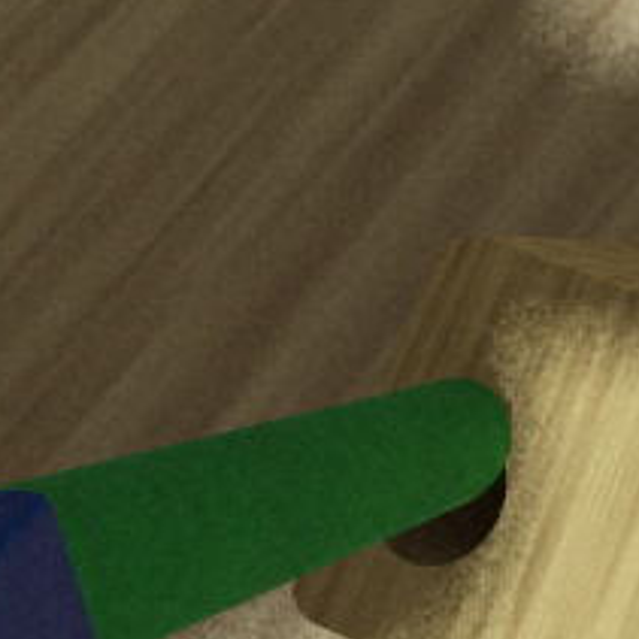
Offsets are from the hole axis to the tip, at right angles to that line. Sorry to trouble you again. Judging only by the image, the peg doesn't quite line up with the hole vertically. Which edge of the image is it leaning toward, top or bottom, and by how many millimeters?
Top, 3.7 mm
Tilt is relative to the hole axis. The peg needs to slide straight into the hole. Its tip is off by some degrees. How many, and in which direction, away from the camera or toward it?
5 degrees, away from the camera.
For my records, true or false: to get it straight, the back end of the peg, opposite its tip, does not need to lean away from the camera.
False
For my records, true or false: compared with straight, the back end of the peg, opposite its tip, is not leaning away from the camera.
True
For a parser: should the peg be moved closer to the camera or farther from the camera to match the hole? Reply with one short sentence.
It should be moved farther from the camera.
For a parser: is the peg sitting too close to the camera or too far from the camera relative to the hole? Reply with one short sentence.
It is too close to the camera.
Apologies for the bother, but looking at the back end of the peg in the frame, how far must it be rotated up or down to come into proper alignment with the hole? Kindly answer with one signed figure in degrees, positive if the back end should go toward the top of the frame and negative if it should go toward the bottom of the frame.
+3°
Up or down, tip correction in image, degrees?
Down 3°
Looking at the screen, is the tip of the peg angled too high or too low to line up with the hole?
Too high
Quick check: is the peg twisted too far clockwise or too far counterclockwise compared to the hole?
counterclockwise
